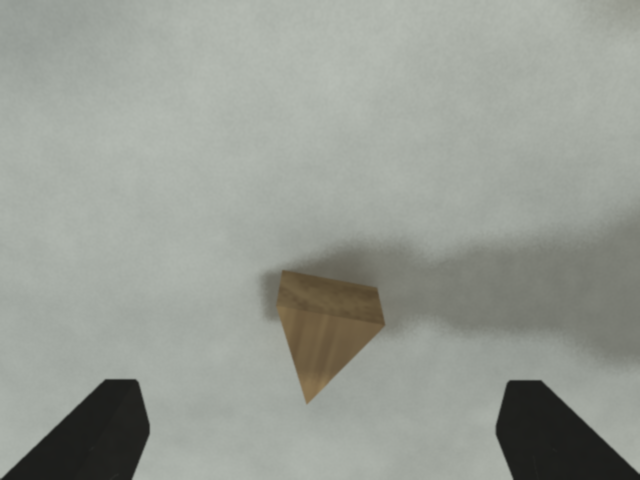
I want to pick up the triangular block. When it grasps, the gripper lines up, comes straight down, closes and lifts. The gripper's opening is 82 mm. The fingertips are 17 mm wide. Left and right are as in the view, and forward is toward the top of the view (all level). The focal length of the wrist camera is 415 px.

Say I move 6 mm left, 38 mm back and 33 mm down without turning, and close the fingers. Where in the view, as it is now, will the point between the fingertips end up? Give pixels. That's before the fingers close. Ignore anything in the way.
(305, 408)

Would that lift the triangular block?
No

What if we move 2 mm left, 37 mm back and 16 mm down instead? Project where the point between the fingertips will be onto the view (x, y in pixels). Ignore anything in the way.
(316, 449)

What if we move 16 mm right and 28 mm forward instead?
(402, 302)

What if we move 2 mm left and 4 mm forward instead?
(313, 393)

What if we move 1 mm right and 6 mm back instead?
(326, 424)

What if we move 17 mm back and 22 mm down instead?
(322, 386)

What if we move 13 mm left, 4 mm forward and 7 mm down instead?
(267, 370)
